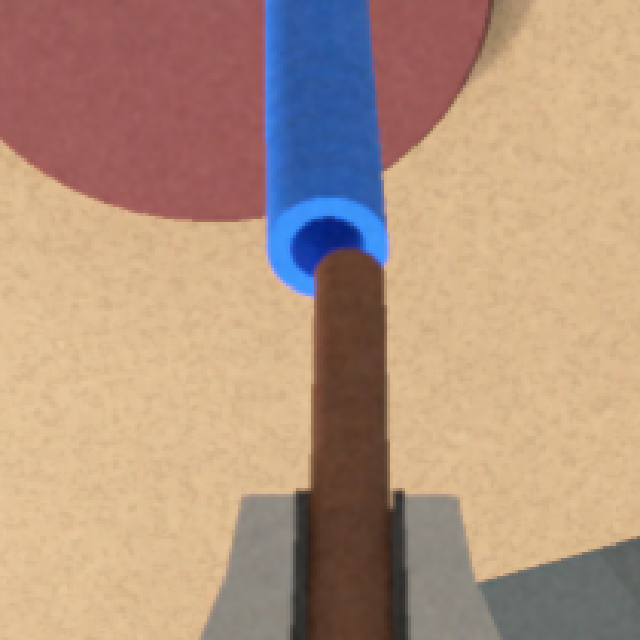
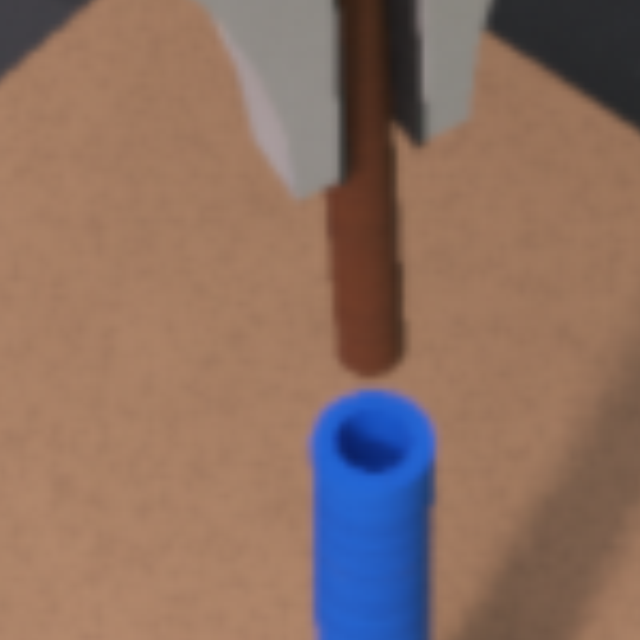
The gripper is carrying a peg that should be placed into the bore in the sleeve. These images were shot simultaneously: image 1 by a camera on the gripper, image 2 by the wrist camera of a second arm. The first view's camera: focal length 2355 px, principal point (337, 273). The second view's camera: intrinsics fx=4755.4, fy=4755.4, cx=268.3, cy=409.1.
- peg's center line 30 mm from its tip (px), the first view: (349, 592)
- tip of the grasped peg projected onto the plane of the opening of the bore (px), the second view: (371, 407)

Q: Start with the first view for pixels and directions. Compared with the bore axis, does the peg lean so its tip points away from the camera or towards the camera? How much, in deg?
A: away, 1 degree
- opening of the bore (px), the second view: (373, 440)
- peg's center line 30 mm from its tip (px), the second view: (352, 64)
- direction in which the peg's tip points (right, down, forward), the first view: [0.00, -0.56, 0.83]
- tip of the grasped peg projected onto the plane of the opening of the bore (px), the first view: (346, 218)

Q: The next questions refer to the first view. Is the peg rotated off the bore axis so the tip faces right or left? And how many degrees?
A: right, 2 degrees

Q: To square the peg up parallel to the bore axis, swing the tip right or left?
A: left

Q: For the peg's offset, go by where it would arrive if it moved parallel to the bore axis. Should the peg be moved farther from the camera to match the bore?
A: Yes

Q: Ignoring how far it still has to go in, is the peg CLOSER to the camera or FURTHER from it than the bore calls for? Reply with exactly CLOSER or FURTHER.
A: CLOSER
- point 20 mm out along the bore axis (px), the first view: (337, 438)
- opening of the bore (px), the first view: (328, 248)
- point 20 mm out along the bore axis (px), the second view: (372, 260)
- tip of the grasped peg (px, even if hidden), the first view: (349, 273)
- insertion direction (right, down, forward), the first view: [-0.03, -0.57, 0.82]
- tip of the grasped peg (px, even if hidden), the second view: (371, 352)
